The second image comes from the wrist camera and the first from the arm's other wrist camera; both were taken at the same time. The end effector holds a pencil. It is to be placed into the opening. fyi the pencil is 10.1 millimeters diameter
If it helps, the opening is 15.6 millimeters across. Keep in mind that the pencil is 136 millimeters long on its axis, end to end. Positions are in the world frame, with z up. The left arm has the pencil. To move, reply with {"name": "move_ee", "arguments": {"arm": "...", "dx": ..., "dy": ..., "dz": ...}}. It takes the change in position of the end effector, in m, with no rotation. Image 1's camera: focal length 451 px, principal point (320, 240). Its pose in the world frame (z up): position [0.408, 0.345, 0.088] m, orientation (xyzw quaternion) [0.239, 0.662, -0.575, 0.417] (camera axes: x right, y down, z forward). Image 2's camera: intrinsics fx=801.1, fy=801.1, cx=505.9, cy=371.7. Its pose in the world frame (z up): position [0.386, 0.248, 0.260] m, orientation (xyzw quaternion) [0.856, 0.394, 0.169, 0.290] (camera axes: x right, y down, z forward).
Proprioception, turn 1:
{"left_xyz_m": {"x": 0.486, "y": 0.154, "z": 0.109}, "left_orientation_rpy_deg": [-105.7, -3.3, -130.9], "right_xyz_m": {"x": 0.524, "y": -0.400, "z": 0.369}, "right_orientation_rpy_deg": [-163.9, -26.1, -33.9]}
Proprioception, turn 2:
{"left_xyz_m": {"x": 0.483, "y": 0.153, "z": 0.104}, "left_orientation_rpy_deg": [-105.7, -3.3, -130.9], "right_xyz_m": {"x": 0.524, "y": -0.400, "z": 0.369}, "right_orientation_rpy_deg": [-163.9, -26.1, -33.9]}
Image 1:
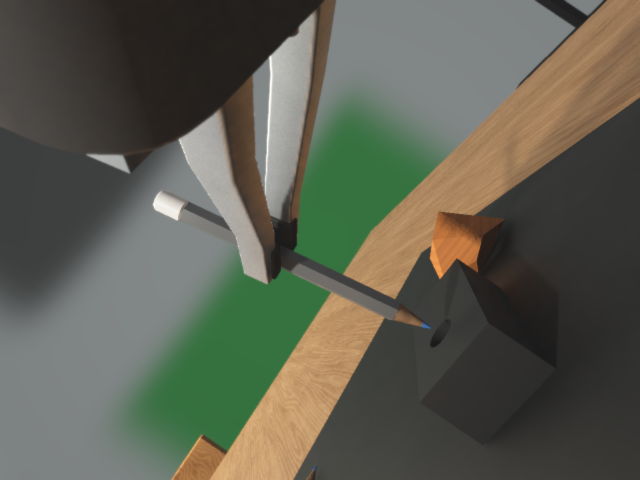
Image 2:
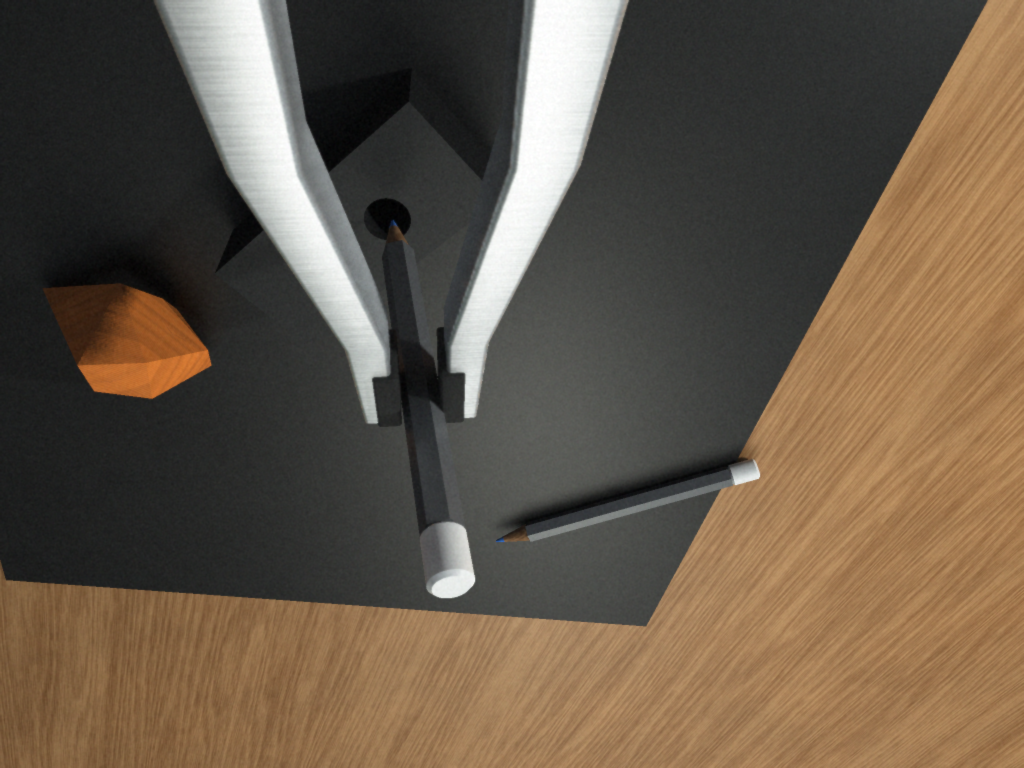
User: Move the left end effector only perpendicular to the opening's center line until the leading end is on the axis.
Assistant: {"name": "move_ee", "arguments": {"arm": "left", "dx": 0.000, "dy": -0.003, "dz": 0.000}}
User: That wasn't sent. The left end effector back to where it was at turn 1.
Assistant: {"name": "move_ee", "arguments": {"arm": "left", "dx": 0.003, "dy": 0.001, "dz": 0.005}}
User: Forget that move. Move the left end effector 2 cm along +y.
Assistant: {"name": "move_ee", "arguments": {"arm": "left", "dx": 0.000, "dy": 0.020, "dz": 0.000}}
